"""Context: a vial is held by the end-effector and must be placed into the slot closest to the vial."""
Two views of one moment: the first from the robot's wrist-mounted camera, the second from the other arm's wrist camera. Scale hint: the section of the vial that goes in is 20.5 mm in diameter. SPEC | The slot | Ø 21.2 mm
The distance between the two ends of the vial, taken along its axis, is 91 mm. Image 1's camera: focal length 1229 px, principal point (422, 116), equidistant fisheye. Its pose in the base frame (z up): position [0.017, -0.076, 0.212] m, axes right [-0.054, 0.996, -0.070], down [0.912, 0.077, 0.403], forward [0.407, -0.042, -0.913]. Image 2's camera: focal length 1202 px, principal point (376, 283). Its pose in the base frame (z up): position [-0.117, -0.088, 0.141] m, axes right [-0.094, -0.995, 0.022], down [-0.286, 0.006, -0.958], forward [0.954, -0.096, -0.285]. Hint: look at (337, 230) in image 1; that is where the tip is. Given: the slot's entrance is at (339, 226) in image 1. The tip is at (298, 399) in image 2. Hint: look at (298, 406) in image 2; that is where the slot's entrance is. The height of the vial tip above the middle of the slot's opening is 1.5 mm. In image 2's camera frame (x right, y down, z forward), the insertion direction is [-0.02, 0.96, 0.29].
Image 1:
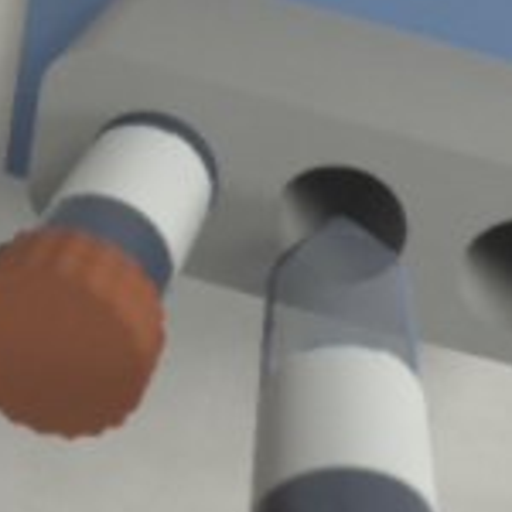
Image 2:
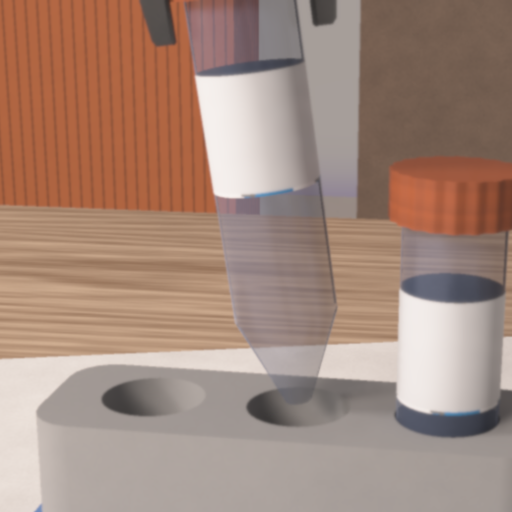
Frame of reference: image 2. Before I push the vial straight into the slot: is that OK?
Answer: No. Swing the vial's back end 7.9° right, pivoting on its tip. Then push it straight in.
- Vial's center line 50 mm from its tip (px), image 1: (341, 437)
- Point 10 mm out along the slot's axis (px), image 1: (330, 258)
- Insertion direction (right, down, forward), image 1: [0.07, -0.40, 0.91]
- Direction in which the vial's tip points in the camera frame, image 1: [-0.07, -0.41, 0.91]
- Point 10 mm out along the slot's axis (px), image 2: (298, 359)
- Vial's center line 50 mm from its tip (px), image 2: (263, 158)
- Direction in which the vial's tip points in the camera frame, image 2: [0.12, 0.95, 0.29]
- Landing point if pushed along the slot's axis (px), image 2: (298, 406)
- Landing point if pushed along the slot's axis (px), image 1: (338, 225)
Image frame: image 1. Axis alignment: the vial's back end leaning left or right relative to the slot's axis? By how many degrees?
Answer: Right, 7.8°
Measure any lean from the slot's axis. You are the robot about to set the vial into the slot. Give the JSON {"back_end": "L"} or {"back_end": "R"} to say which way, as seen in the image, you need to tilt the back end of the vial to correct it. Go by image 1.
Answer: {"back_end": "L"}
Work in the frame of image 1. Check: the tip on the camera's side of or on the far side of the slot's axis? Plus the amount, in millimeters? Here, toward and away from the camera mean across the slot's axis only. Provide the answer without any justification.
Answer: 0 mm
